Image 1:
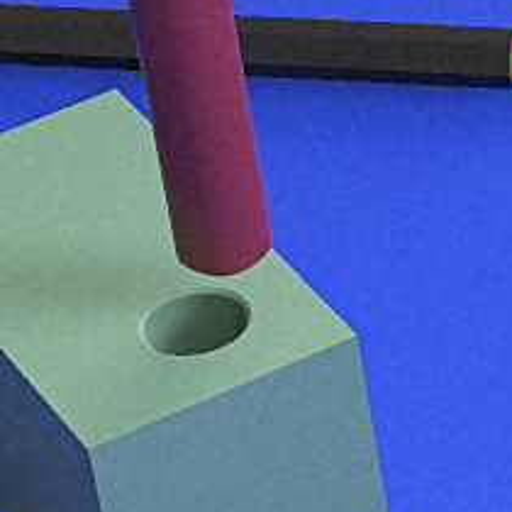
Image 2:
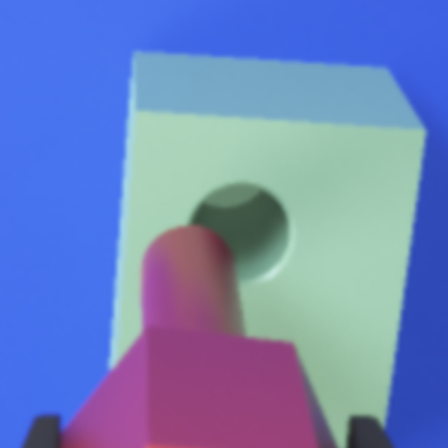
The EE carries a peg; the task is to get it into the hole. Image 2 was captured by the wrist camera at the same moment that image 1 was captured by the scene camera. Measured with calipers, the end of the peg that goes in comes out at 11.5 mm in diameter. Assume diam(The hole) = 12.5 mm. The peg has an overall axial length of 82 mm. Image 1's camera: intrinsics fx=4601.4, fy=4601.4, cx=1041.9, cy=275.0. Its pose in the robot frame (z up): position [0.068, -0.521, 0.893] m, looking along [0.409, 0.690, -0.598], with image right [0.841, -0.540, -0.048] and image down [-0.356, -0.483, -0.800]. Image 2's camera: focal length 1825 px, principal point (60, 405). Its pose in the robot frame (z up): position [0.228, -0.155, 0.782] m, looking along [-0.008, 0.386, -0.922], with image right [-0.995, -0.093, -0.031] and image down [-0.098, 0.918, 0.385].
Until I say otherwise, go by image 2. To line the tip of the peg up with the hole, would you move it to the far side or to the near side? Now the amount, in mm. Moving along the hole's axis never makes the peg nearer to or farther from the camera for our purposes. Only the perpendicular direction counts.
1.3 mm to the near side
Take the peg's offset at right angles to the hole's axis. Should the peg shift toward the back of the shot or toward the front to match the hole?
Toward the front
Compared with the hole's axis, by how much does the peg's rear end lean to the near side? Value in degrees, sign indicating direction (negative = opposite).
0
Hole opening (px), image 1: (194, 320)
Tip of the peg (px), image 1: (226, 255)
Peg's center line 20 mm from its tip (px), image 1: (201, 118)
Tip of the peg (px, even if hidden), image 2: (187, 266)
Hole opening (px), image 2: (240, 235)
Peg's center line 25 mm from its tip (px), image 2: (193, 338)
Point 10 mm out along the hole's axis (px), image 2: (245, 260)
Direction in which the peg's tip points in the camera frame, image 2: [0.04, -0.38, 0.92]
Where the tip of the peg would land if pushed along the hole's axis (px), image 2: (186, 253)
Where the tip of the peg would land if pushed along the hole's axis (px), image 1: (232, 289)
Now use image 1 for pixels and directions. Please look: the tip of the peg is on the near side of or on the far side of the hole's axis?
Far side
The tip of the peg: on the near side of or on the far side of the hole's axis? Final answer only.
Far side
